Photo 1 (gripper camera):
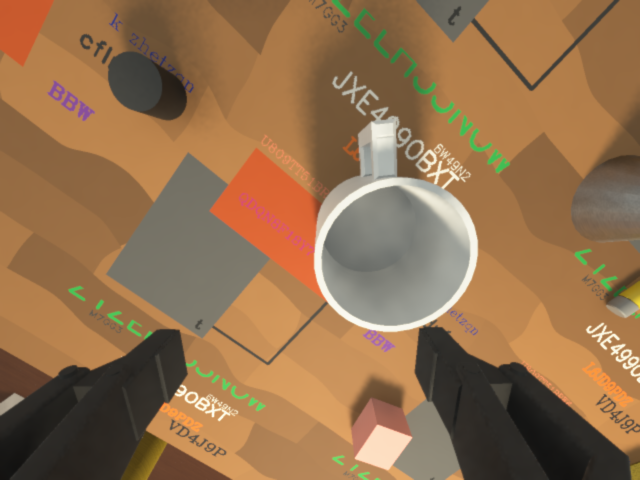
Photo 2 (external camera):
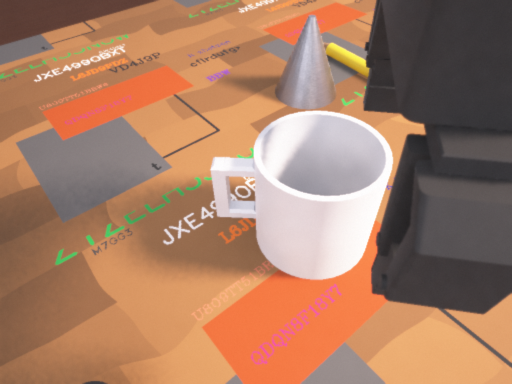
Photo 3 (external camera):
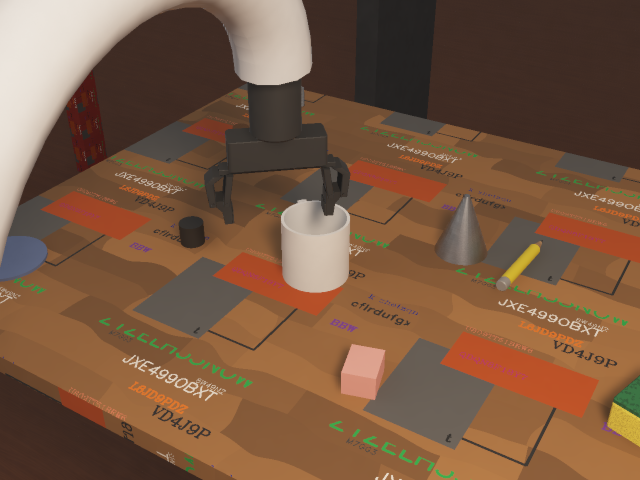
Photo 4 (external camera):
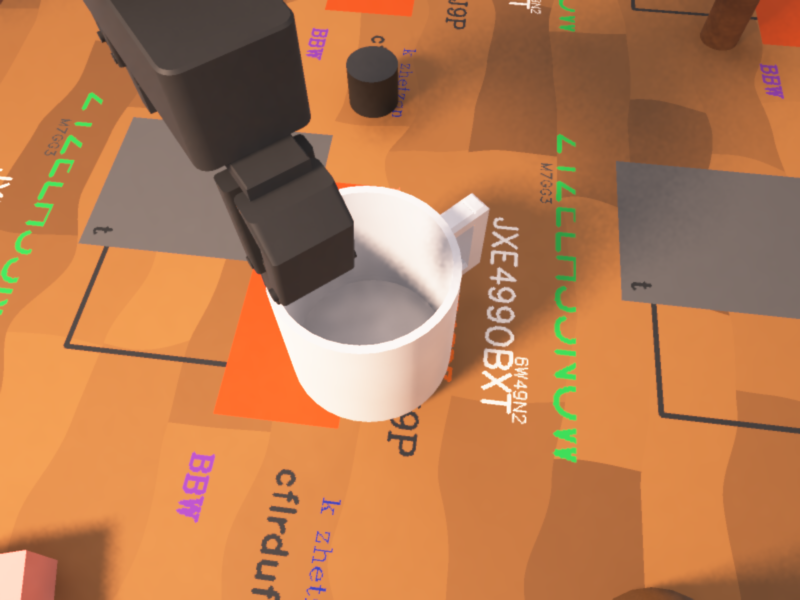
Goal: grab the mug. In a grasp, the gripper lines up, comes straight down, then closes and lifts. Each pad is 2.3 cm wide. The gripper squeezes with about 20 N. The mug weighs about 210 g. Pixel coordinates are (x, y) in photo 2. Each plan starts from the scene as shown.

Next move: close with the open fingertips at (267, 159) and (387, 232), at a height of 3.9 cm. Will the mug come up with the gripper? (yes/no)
yes

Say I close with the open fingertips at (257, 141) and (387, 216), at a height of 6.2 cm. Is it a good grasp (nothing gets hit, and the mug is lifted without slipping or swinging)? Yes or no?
Yes

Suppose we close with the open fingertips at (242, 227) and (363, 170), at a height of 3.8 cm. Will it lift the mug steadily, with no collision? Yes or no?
Yes

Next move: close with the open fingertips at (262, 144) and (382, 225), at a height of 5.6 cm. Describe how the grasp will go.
It's held firmly, and lifts cleanly.

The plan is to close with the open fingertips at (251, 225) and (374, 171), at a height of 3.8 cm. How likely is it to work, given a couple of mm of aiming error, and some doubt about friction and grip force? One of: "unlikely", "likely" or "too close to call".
likely

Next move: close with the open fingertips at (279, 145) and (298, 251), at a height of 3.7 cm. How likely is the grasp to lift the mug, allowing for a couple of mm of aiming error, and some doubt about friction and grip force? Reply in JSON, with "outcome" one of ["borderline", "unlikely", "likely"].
{"outcome": "likely"}
